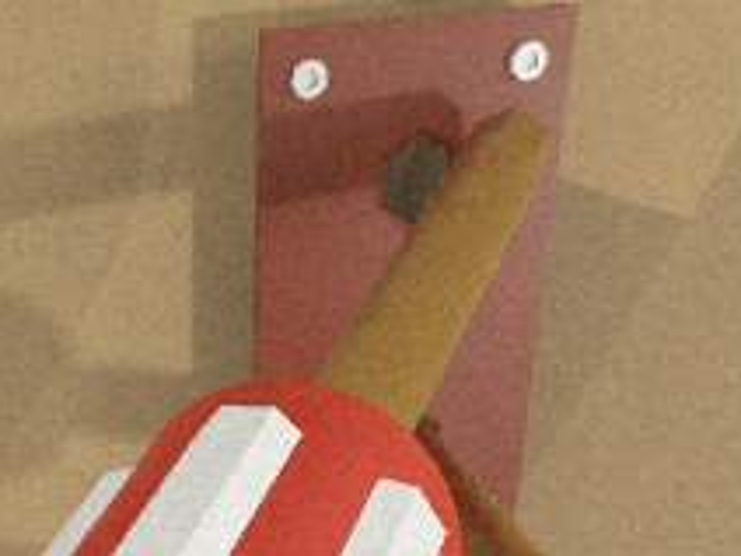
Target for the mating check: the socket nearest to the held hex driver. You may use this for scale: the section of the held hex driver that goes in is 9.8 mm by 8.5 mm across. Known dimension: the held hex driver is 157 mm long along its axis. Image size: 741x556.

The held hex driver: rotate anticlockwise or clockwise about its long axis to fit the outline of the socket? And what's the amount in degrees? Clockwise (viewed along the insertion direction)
3 deg anticlockwise

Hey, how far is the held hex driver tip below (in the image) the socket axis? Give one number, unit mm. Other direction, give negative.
-7.2

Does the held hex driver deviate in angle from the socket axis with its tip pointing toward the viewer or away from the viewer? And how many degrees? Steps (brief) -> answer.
Tip at [509, 147]
50 mm back along its center line: [406, 329]
If it were straight, that would be at [685, 209]
The difference has a component of 164.3 px toward the viewer
At about 10.31 px/mm, that's 164.3 / 10.31 = 15.9 mm
Its rear end leans asin(15.9 / 50) = 19° that way, so its tip points away from the viewer
=> 19 deg away

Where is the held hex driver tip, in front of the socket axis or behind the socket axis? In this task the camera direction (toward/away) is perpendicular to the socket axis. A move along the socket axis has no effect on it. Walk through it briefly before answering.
Tip at [509, 147], socket at [418, 182]
Gap along the axis ≈ 9.1 mm
Pushed straight in, it lands at [487, 139]
Its miss has a component of 43.0 px away from the viewer
Scale that way ≈ 7.68 px/mm
Offset = 43.0 / 7.68 = 5.6 mm
=> behind

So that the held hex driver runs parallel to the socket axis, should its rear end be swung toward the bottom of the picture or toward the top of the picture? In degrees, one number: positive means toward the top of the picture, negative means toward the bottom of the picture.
21

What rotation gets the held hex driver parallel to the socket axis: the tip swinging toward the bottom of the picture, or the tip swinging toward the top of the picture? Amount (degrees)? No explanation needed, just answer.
21 deg down
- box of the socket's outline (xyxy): [381, 138, 456, 225]
